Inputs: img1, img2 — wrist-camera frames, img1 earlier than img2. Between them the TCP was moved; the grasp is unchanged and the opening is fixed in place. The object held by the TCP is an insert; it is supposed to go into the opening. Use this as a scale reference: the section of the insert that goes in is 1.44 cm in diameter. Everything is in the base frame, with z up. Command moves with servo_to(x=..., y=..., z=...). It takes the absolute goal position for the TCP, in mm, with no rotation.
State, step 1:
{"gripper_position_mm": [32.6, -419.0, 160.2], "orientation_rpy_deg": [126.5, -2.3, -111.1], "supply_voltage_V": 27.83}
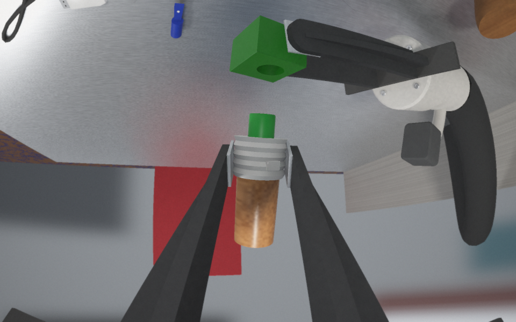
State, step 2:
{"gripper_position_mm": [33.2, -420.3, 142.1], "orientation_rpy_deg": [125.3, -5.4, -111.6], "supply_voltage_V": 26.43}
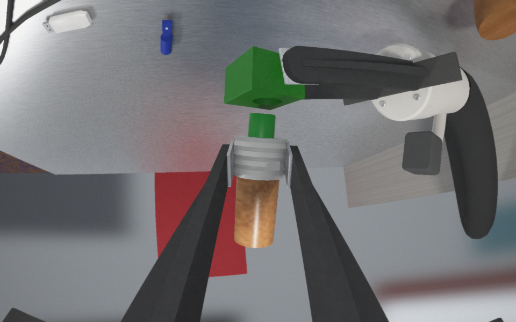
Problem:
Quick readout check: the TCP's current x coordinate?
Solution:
33.2 mm
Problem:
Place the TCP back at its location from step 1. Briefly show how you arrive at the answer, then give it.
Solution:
Now at [33.2, -420.3, 142.1]
Move by [-0.6, 1.3, 18.1]
x: 33.2 - 0.6 = 32.6
y: -420.3 + 1.3 = -419.0
z: 142.1 + 18.1 = 160.2
So: servo_to(x=32.6, y=-419.0, z=160.2)
